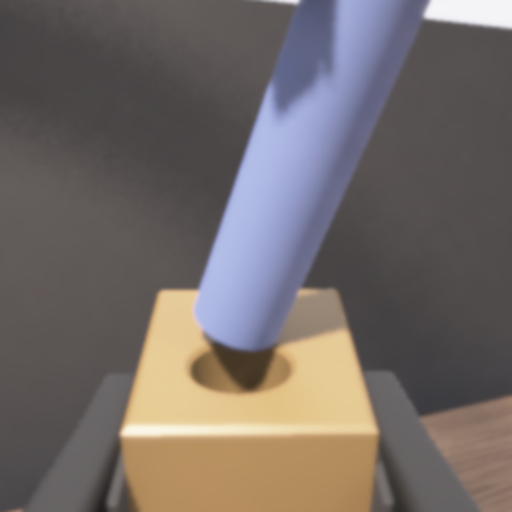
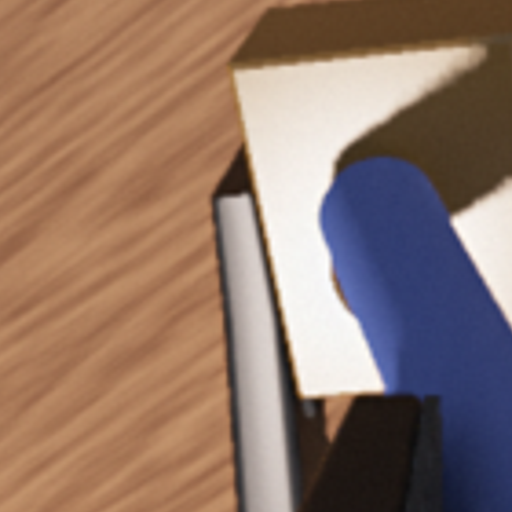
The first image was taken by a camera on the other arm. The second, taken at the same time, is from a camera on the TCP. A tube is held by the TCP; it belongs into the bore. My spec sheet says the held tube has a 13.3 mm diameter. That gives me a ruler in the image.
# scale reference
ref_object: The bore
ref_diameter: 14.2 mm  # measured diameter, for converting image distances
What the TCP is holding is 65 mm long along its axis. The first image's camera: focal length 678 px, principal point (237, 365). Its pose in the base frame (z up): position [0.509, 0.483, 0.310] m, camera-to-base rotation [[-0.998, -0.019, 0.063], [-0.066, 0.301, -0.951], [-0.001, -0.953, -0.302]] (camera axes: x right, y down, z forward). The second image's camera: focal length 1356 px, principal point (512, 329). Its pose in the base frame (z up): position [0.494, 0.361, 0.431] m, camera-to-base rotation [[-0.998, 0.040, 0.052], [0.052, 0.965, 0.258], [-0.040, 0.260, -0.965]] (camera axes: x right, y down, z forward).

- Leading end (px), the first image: (236, 319)
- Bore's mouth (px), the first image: (240, 364)
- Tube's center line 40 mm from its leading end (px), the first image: (346, 43)
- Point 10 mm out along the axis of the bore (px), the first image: (239, 298)
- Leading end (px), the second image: (377, 212)
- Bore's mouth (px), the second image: (397, 274)
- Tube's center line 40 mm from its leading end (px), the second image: (487, 437)
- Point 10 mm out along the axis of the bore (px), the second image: (387, 314)
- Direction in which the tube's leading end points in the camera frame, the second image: [-0.31, -0.55, 0.78]
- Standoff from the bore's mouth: 3 mm
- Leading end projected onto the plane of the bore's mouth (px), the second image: (379, 203)
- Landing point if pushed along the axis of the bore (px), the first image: (237, 335)

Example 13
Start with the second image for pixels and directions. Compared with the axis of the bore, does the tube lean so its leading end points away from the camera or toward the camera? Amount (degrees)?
Toward, 1 deg

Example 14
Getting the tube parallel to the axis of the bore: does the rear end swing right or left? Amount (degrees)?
Left, 21 deg

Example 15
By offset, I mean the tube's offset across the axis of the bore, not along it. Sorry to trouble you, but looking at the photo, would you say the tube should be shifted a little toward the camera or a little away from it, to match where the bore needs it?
away

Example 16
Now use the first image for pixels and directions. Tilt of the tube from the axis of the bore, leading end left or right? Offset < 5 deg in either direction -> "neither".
Left

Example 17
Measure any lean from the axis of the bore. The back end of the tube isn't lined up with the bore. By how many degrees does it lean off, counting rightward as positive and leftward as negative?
+19°
